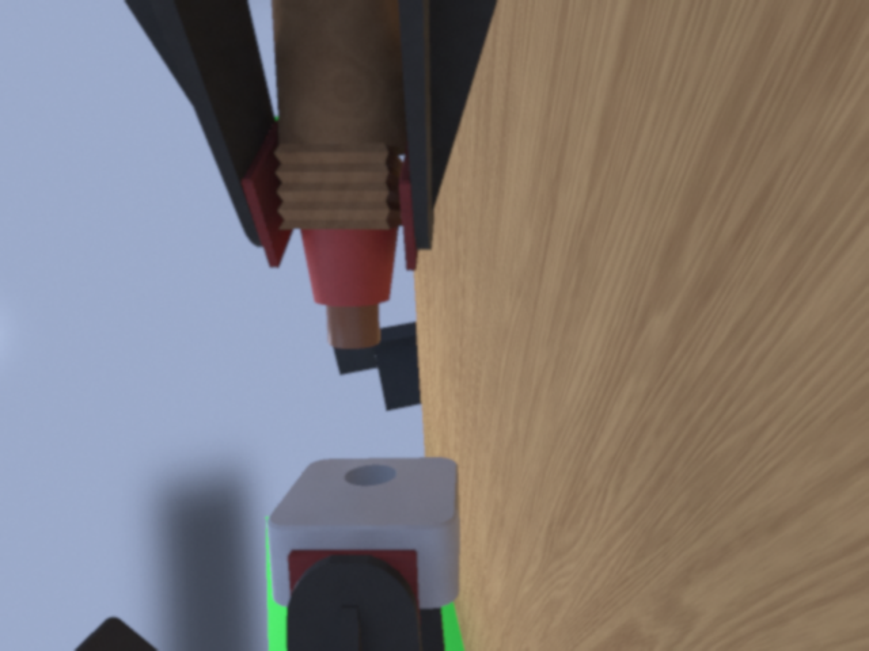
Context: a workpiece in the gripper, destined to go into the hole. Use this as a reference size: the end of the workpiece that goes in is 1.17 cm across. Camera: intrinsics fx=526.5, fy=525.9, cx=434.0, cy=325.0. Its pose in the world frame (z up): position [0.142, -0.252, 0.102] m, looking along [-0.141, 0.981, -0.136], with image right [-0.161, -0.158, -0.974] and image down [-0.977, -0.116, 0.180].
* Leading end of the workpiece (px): (354, 342)
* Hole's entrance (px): (370, 474)
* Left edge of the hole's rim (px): (344, 477)
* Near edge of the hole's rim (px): (371, 485)
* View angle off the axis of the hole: 68°
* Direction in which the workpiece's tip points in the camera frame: [0.00, 0.98, 0.21]
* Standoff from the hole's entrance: 30 mm
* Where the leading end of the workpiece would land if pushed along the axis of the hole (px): (361, 472)

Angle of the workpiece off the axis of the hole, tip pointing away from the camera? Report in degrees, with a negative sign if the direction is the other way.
5

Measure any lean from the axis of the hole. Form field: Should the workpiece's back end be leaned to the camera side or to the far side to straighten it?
The back end should be leaned 5° to the far side.

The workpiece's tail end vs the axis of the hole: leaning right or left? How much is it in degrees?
Right, 1°

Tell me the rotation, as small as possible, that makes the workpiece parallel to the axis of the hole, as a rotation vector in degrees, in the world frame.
[1, -1, 5]

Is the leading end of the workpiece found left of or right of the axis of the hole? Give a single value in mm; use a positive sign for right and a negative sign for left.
-2

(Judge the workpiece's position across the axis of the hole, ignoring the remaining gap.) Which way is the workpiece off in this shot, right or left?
It's off to the left.

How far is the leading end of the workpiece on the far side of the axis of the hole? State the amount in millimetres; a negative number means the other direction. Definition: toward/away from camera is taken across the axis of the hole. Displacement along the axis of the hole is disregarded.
2

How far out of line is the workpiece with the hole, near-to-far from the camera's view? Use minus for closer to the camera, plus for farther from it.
+2 mm

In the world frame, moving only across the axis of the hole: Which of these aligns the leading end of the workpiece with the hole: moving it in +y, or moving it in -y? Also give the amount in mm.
-y, 2 mm

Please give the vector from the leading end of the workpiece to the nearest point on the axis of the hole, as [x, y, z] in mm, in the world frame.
[-0.3, -1.8, -2.1]

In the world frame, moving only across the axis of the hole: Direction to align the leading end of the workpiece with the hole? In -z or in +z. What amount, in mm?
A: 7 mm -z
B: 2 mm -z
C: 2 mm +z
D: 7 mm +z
B

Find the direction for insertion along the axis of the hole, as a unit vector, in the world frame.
[-0.99, 0.00, 0.13]
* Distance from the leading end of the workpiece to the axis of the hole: 3 mm
